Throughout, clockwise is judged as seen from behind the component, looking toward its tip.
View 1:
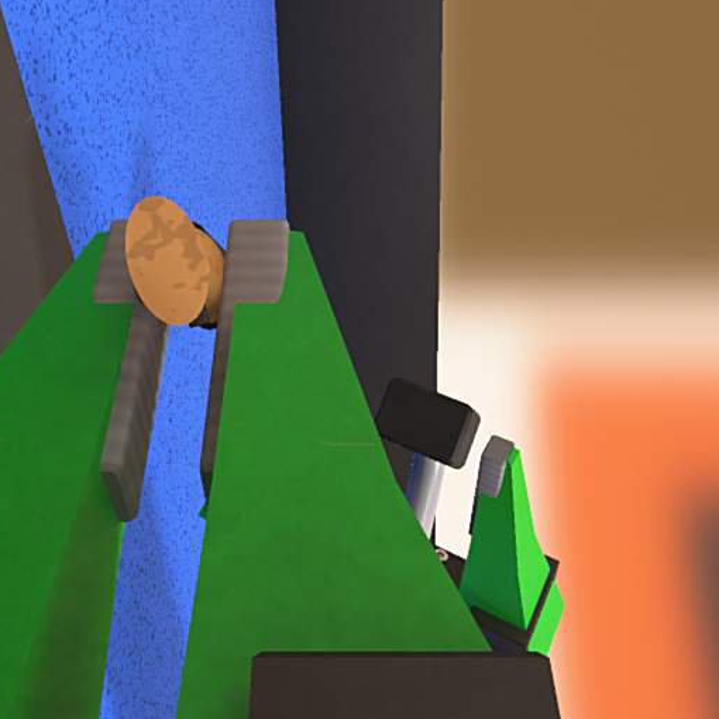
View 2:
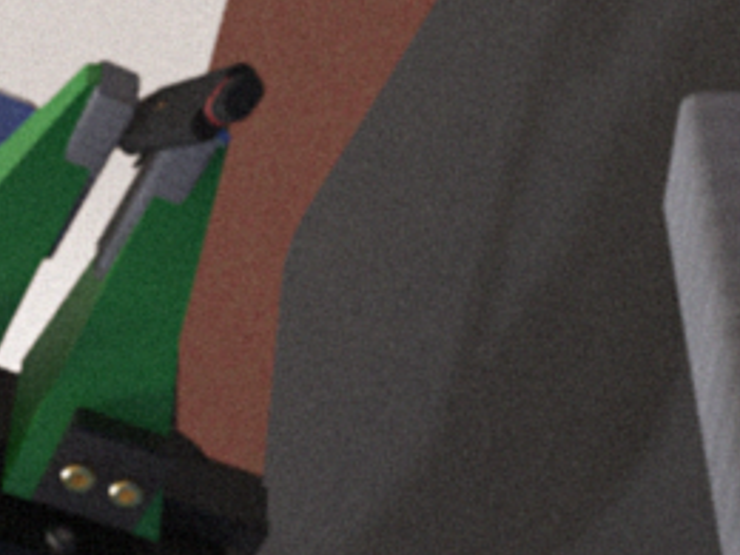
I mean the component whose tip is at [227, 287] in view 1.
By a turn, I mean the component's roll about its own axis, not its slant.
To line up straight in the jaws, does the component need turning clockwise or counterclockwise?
Clockwise

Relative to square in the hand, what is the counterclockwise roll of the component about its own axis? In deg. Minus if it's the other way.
17
